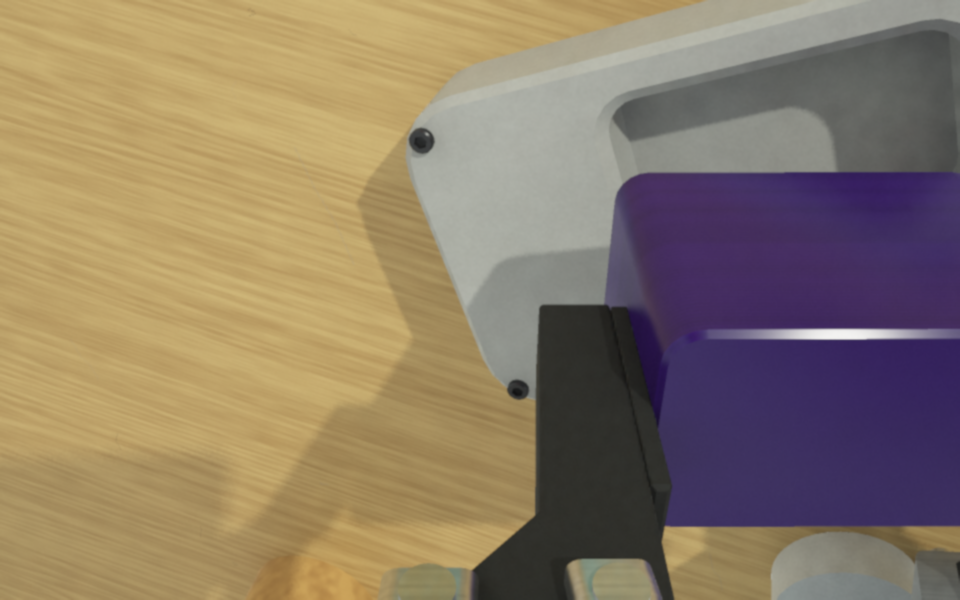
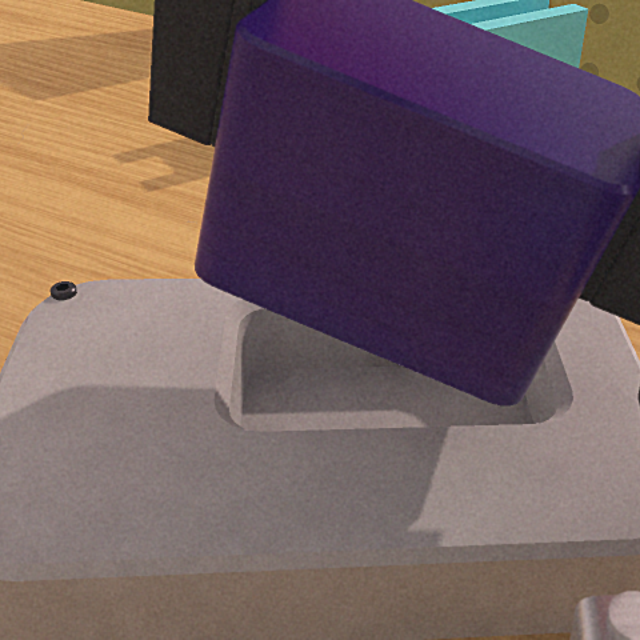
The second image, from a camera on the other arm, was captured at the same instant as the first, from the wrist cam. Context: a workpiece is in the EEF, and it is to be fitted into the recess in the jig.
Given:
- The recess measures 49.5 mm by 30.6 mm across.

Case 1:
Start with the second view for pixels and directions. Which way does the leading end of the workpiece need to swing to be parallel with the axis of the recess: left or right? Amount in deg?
14.3° right
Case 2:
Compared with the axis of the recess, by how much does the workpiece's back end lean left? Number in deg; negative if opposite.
-14.3
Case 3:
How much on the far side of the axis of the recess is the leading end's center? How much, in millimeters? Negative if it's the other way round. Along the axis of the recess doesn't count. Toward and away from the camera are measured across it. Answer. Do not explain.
-6.3
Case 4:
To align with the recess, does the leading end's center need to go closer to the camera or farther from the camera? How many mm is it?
6.3 mm farther
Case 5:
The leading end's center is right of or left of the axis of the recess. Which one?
left
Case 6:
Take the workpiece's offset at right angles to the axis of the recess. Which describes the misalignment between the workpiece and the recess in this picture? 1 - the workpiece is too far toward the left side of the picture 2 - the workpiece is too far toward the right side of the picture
1
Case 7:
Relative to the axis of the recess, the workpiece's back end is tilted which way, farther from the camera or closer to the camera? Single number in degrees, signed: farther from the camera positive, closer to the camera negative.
-4.6
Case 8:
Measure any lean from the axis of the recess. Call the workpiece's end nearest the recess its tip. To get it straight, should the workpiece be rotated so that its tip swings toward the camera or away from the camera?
Toward the camera
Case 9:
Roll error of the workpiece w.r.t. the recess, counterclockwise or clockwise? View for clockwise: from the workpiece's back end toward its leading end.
clockwise
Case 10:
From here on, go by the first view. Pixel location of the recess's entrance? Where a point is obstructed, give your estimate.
[786, 169]
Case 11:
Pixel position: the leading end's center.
[777, 262]
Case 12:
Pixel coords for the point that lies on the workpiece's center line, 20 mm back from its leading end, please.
[826, 352]
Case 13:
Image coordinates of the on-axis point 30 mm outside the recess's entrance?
[794, 273]
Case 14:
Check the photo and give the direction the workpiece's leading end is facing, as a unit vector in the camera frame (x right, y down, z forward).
[0.00, -0.57, 0.82]
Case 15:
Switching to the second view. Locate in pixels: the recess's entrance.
[391, 351]
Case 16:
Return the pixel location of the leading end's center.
[380, 288]
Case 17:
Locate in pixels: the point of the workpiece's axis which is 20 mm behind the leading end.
[422, 171]
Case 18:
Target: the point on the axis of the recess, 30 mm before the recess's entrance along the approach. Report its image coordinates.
[398, 181]
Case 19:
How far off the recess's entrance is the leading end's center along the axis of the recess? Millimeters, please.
16.4 mm
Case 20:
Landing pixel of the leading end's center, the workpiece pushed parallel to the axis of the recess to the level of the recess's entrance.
[377, 377]
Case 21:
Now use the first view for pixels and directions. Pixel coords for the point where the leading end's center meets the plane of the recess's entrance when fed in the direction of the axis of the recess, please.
[775, 207]
